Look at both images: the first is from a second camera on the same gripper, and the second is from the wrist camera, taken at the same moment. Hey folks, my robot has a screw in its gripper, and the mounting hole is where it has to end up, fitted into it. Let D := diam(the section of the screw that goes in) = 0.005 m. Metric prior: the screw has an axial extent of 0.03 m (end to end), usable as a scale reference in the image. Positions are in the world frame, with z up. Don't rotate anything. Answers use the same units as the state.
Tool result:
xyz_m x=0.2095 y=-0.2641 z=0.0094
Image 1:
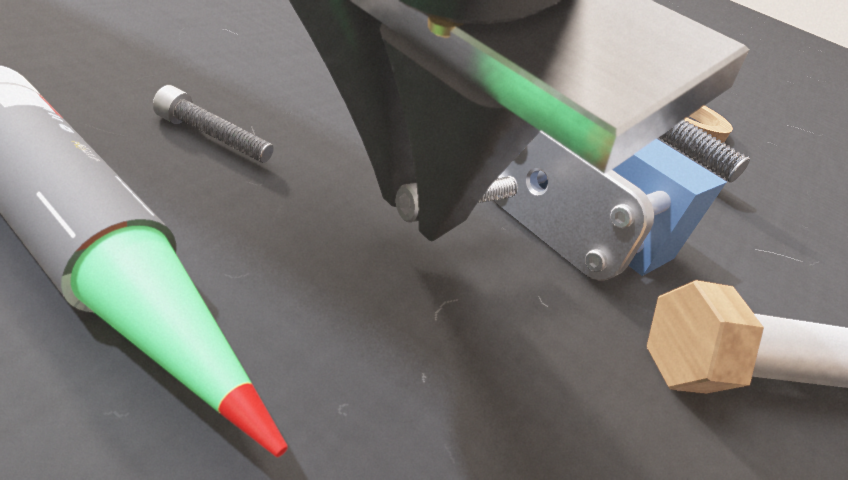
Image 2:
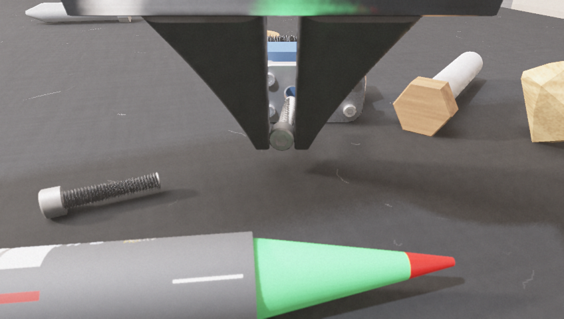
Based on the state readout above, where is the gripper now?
x=0.2095 y=-0.2641 z=0.0094
